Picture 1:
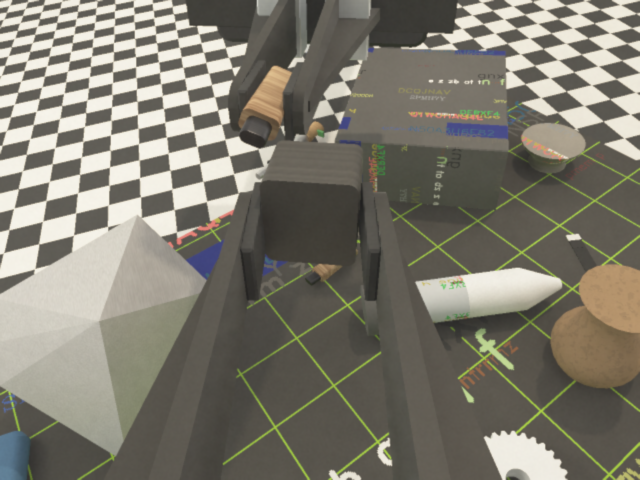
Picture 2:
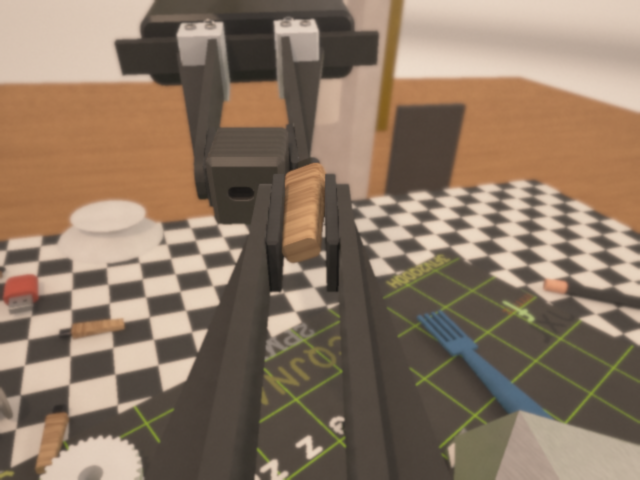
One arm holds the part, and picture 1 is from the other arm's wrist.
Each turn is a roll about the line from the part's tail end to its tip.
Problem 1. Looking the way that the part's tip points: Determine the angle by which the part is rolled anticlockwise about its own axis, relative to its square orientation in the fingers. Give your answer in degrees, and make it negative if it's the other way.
+22

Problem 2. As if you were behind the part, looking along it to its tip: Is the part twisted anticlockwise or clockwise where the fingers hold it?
Anticlockwise

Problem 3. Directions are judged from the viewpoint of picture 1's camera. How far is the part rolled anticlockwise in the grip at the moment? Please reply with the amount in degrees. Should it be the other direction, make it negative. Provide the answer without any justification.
-22

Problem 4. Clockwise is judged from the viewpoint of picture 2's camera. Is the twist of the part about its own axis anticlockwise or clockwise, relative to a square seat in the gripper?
Anticlockwise
